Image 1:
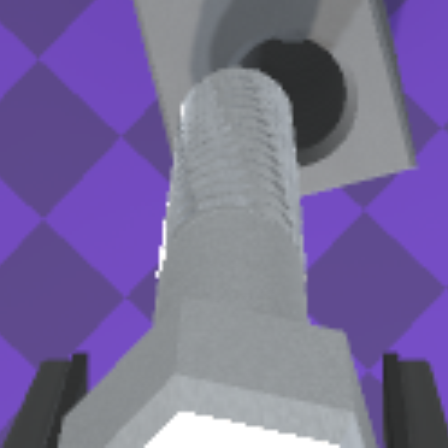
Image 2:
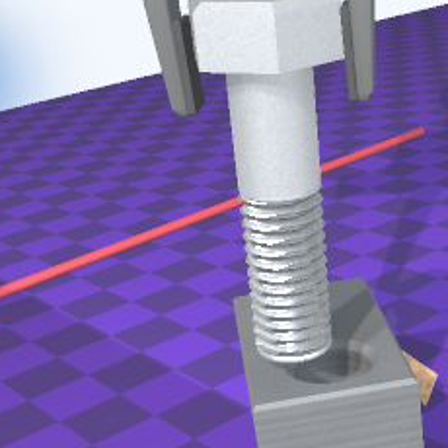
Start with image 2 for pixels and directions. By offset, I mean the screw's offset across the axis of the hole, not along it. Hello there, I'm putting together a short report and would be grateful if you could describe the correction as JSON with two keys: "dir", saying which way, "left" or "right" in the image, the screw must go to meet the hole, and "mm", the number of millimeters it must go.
{"dir": "right", "mm": 9.0}
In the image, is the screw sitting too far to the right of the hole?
No
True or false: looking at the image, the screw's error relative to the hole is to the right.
False
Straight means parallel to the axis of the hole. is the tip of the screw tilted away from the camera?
yes
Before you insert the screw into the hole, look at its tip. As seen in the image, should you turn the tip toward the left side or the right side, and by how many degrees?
The right side, 3 degrees
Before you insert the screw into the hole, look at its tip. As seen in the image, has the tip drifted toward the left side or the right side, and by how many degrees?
The left side, 3 degrees
